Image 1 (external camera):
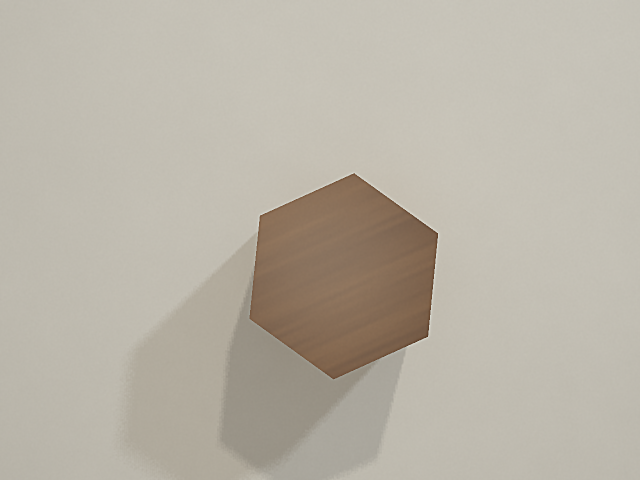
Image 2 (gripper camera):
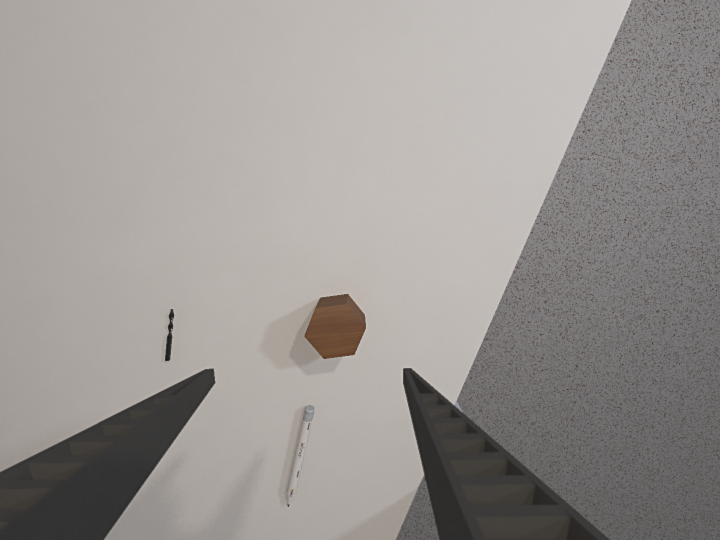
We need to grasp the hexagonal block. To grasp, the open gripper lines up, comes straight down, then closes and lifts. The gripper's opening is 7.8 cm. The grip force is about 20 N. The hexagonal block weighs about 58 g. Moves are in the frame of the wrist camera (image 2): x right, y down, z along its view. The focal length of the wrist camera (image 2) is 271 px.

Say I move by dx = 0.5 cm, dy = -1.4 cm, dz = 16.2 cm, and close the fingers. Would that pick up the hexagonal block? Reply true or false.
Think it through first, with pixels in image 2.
Open fingertips: (305, 299) and (382, 299)
Their height above the table: 2.7 cm
Way in: clear.
The fingers overlap it by 1.1 cm from their tips.
They only catch its edge, so the first finger pushes it aside.
Answer: false

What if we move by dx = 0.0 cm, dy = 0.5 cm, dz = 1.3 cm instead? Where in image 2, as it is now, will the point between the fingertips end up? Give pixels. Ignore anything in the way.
(314, 375)

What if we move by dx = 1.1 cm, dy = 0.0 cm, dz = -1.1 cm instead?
(333, 387)

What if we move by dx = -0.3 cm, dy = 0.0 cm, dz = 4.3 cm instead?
(317, 346)

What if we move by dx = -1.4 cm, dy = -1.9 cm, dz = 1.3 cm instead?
(284, 322)

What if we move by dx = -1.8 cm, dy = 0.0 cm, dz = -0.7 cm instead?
(259, 382)

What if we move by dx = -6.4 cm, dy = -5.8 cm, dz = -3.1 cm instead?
(77, 224)

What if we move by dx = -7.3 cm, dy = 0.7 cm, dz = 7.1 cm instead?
(221, 345)

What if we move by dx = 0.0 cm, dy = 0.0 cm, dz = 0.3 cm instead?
(310, 372)
